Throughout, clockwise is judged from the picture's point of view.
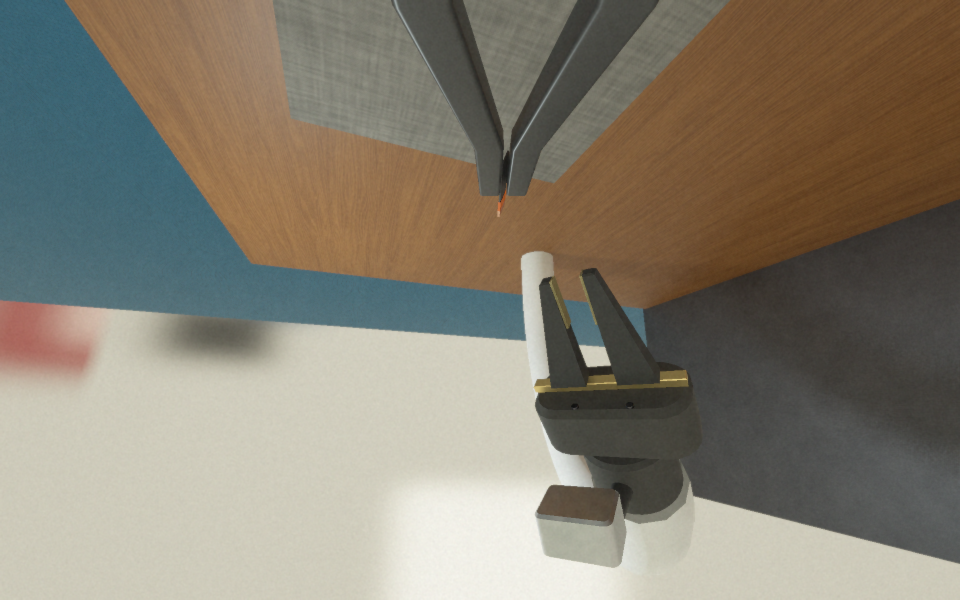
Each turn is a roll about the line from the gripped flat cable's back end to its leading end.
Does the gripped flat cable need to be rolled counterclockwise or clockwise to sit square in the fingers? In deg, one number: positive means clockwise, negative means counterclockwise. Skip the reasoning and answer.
-20

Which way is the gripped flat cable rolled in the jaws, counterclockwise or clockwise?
clockwise
